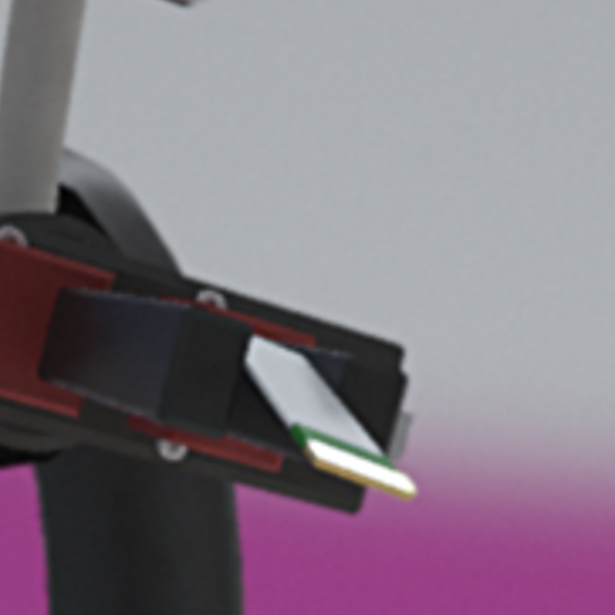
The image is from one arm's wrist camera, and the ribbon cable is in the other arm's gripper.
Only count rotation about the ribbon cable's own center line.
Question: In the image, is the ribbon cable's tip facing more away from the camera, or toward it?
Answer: Toward
